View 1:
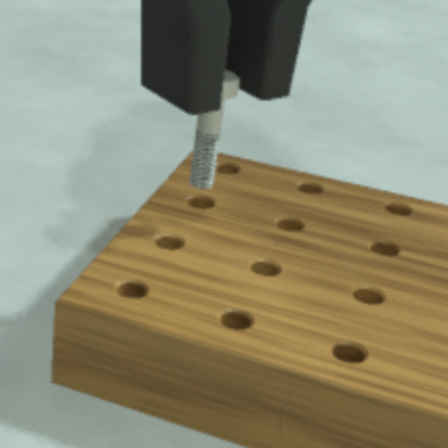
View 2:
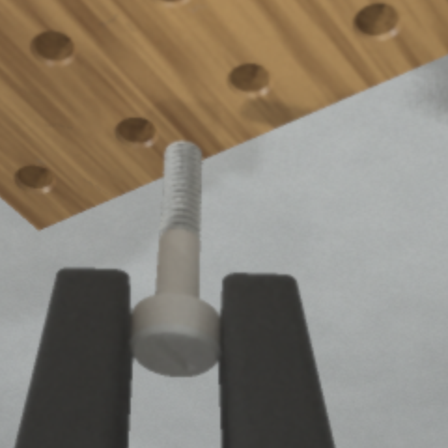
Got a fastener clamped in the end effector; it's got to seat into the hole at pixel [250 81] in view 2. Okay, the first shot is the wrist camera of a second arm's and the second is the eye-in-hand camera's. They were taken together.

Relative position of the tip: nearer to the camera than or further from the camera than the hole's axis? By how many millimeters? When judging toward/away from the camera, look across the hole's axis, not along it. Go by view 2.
Further, 3 mm
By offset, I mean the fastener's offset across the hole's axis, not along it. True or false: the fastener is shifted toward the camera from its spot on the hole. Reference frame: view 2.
False
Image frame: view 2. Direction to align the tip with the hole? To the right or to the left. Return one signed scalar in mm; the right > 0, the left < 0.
11
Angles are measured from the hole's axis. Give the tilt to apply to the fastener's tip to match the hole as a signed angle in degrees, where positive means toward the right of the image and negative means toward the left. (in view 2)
-2°
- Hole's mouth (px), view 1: (168, 241)
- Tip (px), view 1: (201, 184)
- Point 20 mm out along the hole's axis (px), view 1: (176, 166)
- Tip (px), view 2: (183, 152)
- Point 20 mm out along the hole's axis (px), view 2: (260, 189)
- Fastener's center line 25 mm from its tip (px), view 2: (175, 326)
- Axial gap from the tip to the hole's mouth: 11 mm
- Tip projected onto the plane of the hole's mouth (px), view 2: (184, 95)
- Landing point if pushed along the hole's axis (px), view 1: (196, 224)
